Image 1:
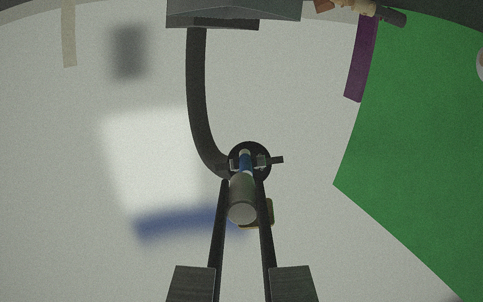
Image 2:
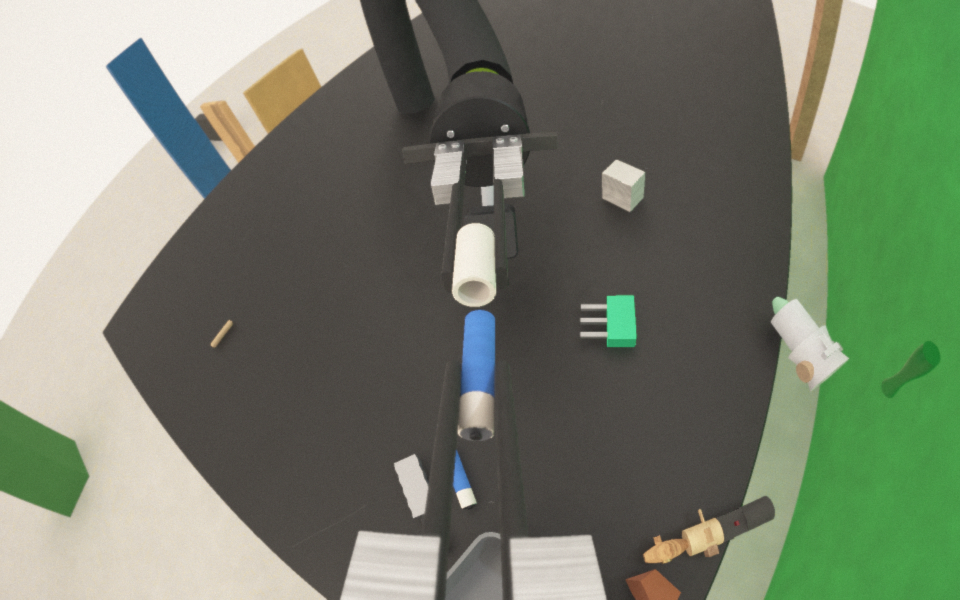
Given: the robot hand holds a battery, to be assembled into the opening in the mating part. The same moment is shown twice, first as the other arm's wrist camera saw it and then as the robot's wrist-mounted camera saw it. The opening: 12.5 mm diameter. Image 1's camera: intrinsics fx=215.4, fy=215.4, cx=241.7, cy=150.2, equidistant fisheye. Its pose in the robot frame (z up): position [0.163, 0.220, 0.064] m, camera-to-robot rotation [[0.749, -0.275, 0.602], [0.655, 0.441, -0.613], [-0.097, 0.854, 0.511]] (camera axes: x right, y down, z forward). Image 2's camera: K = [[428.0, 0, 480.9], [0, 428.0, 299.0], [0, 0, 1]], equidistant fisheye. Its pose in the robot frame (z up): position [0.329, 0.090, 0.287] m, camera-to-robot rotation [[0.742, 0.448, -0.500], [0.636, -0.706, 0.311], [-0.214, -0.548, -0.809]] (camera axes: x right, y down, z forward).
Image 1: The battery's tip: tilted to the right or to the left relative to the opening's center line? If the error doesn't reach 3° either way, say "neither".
neither

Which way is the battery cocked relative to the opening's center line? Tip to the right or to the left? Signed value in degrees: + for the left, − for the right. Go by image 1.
-1

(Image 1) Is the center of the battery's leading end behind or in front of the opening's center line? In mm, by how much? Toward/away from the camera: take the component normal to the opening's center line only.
behind, 3.6 mm
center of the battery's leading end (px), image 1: (246, 175)
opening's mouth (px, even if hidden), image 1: (242, 183)
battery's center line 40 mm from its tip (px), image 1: (244, 155)
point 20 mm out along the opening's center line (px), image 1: (242, 170)
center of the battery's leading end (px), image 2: (480, 319)
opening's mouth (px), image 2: (474, 292)
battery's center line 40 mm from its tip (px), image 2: (476, 422)
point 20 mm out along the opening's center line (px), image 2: (472, 332)
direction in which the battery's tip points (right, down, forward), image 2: [0.03, -0.72, 0.69]
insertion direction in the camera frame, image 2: [0.01, -0.72, 0.70]
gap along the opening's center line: 17.1 mm
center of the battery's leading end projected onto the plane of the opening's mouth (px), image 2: (480, 285)
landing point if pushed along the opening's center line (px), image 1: (246, 187)
